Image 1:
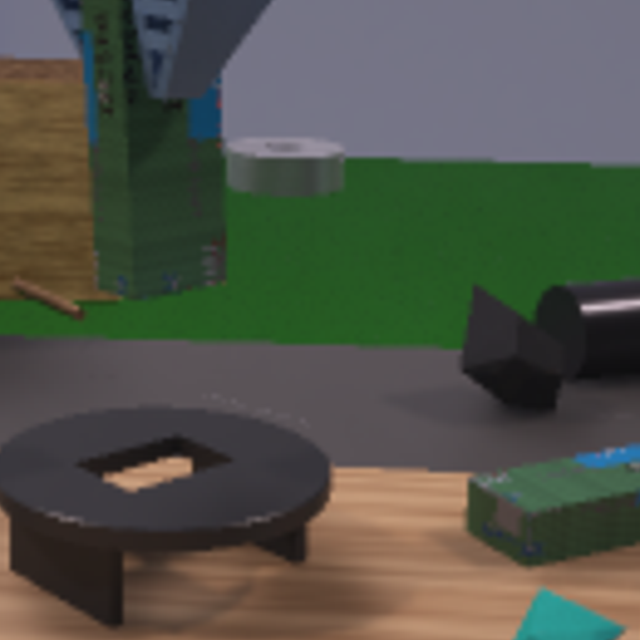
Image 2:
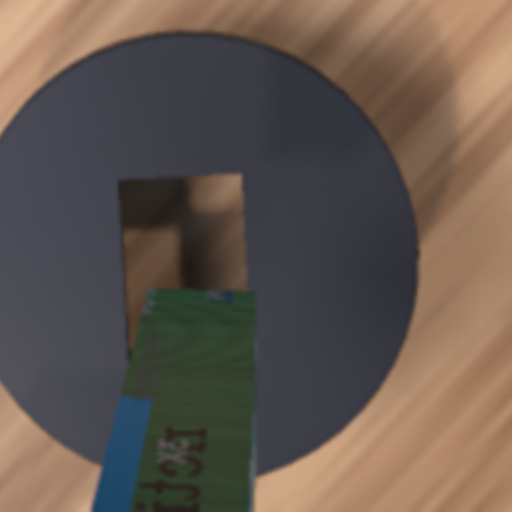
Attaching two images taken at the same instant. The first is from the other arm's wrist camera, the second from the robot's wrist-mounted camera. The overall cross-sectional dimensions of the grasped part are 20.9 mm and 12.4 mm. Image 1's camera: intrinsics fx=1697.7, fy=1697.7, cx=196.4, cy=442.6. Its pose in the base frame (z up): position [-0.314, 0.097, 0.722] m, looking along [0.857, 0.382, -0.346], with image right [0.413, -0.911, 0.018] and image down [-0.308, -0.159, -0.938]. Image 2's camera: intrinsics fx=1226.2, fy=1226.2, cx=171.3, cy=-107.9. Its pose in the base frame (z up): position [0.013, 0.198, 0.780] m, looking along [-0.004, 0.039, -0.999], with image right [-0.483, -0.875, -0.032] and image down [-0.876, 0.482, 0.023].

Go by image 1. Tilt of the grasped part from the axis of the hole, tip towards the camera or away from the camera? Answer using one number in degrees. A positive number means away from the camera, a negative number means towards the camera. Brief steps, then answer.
If it were straight, the grasped part would be seen about 75° from end-on
It's seen about 76° from end-on
Its tail end leans 76 - 75 = 1° away from the camera, so its tip points towards the camera
Answer: -1

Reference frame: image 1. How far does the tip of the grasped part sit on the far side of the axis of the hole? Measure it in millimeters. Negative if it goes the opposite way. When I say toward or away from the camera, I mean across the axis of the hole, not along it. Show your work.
Image 1: tip at [162, 286], hole at [155, 461]
Image 2: tip at [202, 377], hole at [184, 267]
Let g be the gap along the axis, d the offset away from image 1's camera, and s the offset to the right in image 1
s ≈ 1.0 mm
In image 1 it looks 32.5 mm out along the axis: 0.93 g + 0.36 d = 32.5
In image 2 it looks 2.9 mm across the axis (right is positive): -0.85 d + 0.53 s = 2.9
Solving: g = 36.0 mm, d = -2.8 mm
Answer: -2.8

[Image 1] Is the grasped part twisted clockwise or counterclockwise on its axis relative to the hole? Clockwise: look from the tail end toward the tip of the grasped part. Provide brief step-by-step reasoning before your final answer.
Across its tip, its midline runs from [115, 296] to [207, 276]
Matched to the hole, that would run from [117, 296] to [205, 276]
So it's rolled about 3° clockwise
Answer: clockwise

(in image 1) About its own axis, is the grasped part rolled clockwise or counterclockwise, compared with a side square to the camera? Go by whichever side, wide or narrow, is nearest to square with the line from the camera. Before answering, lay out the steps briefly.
Across its tip, its midline runs from [115, 296] to [207, 276]
Square to the camera, that would run from [105, 288] to [218, 283]
So it's rolled about 35° counterclockwise
Answer: counterclockwise

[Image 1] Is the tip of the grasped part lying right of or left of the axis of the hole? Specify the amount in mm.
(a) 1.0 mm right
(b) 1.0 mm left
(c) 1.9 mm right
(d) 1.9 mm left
a

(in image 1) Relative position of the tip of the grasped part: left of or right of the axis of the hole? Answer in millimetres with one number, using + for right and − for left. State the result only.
+1.0

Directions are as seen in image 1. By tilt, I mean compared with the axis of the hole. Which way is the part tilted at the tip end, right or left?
Right

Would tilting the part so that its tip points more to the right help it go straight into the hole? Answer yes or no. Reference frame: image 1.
no
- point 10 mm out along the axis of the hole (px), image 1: [155, 413]
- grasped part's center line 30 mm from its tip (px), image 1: [155, 123]
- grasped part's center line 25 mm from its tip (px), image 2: [187, 495]
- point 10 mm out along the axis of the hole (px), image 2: [182, 291]
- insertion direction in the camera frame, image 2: [0.03, -0.02, 1.00]
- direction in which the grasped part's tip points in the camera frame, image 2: [0.08, -0.06, 1.00]
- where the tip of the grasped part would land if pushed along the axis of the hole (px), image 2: [204, 273]
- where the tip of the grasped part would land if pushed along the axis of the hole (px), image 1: [160, 467]
